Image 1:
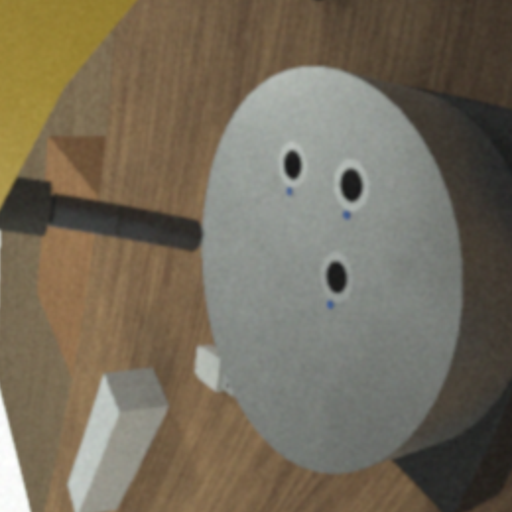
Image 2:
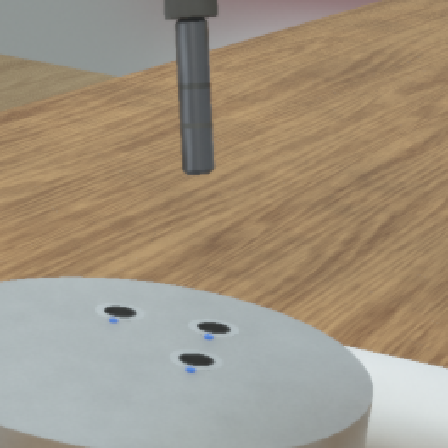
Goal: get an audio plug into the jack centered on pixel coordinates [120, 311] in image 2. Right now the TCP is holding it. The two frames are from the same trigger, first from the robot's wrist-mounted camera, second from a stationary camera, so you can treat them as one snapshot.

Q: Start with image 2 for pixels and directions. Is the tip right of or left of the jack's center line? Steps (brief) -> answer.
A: Tip at x=198, y=174, jack at x=120, y=311
Gap along the axis ≈ 35.1 mm
Pushed straight in, it lands at x=177, y=342
Its miss has a component of 60.8 px right
Scale that way ≈ 4.83 px/mm
Offset = 60.8 / 4.83 = 12.6 mm
Answer: Right
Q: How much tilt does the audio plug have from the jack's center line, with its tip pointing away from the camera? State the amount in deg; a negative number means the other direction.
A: -11
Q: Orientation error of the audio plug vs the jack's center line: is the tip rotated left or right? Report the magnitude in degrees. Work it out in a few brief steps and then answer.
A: Tip at x=198, y=174
30 mm back along its center line: x=191, y=17
If it were straight, that would be at x=217, y=19
The difference has a component of 25.8 px left
At about 5.27 px/mm, that's 25.8 / 5.27 = 4.9 mm
Its back end leans asin(4.9 / 30) = 9° that way, so its tip points right
Answer: Right, 9°
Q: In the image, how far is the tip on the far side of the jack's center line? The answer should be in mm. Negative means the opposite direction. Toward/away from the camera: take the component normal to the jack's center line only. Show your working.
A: Image 2: tip at x=198, y=174, jack at x=120, y=311
Image 1: tip at x=198, y=236, jack at x=292, y=164
Let g be the gap along the axis, d the offset away from image 2's camera, and s the offset to the right in image 2
s ≈ 12.6 mm
In image 2 it looks 28.2 mm out along the axis: 0.94 g + 0.33 d - 0.01 s = 28.2
In image 1 it looks 14.5 mm across the axis (down is positive): -1.0 d - 0.01 s = 14.5
Solving: g = 35.3 mm, d = -14.6 mm
Answer: -14.6
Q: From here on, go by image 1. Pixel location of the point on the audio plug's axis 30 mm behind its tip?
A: x=47, y=209
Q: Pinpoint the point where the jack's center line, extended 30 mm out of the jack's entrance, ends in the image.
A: x=187, y=160
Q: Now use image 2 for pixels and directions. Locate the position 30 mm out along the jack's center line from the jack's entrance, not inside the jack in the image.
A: x=134, y=174
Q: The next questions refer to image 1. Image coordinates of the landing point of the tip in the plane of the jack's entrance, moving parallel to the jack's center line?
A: x=327, y=234
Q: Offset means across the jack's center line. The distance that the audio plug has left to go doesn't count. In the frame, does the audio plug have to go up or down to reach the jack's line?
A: It has to go up in the frame.
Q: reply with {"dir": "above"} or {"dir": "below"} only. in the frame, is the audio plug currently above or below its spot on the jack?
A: {"dir": "below"}
